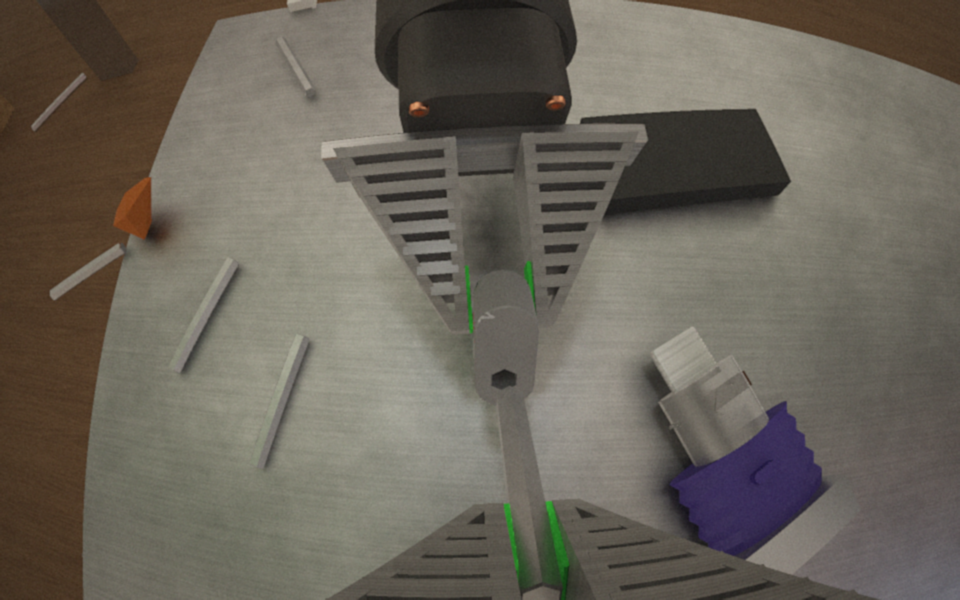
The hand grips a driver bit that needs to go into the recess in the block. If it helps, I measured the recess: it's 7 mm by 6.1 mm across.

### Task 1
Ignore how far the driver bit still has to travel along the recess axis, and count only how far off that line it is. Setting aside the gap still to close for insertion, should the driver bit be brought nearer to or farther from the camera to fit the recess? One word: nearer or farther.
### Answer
farther

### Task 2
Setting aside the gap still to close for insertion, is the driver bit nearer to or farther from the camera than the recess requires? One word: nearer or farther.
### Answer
nearer

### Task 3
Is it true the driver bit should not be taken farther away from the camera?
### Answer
No

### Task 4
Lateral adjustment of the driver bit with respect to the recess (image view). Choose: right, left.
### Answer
Left

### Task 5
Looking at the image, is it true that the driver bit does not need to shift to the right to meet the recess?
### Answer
Yes

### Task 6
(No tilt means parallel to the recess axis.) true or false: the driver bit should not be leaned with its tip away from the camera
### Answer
true

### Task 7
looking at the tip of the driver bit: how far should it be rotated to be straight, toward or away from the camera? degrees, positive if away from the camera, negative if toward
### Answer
-13°

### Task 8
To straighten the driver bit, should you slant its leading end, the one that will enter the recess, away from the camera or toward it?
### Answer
toward
